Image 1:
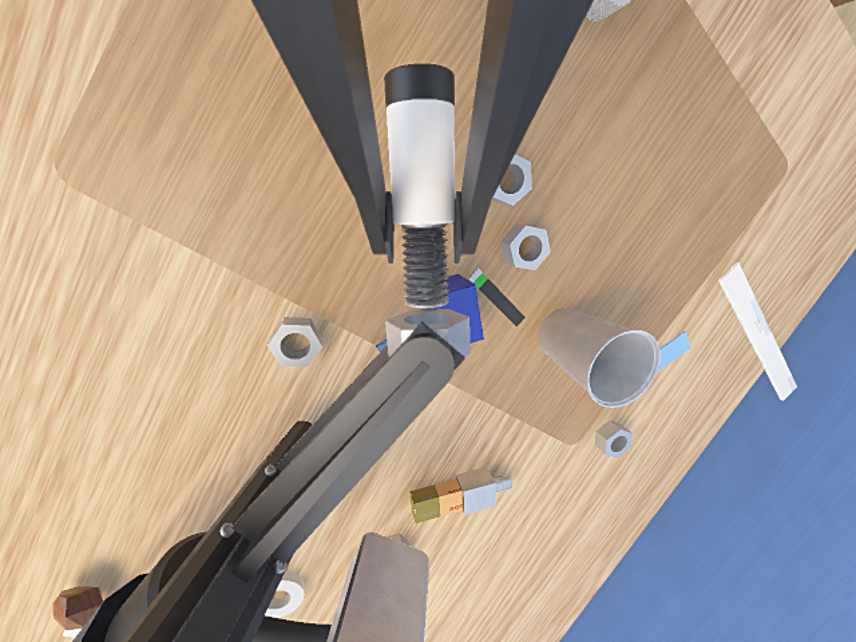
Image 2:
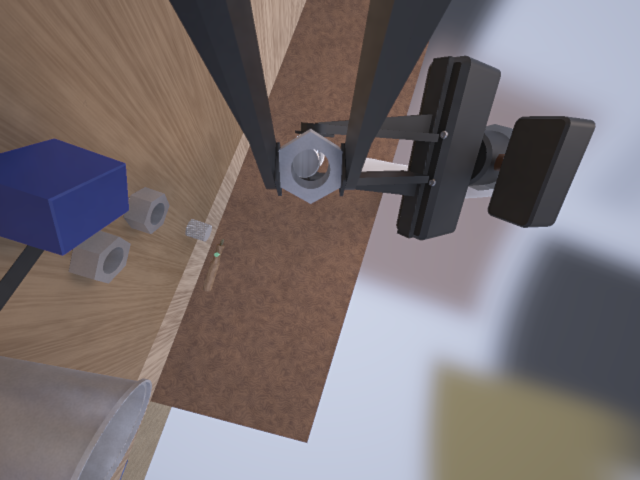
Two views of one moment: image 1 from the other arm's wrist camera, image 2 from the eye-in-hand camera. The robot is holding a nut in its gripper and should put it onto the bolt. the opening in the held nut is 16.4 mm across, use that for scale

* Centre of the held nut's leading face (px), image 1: (426, 318)
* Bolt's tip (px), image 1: (426, 303)
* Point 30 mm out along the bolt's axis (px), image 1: (429, 379)
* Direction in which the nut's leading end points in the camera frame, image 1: [-0.06, -0.96, -0.27]
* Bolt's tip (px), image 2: (303, 161)
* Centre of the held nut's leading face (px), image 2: (310, 163)
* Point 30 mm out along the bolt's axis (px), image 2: (298, 173)
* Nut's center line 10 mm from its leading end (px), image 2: (310, 167)
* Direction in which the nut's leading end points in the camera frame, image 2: [-0.03, -0.44, 0.90]
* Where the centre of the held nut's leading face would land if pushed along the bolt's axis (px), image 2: (311, 161)
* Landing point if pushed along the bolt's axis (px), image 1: (426, 305)
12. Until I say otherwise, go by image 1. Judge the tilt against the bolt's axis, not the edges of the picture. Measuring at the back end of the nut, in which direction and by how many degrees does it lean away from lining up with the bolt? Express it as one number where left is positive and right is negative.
-2°
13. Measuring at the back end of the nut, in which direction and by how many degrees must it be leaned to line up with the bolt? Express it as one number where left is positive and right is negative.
+2°
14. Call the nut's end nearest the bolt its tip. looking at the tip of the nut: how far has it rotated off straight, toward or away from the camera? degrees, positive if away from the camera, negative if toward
+2°
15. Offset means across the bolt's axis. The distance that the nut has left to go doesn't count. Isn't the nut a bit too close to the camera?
Yes
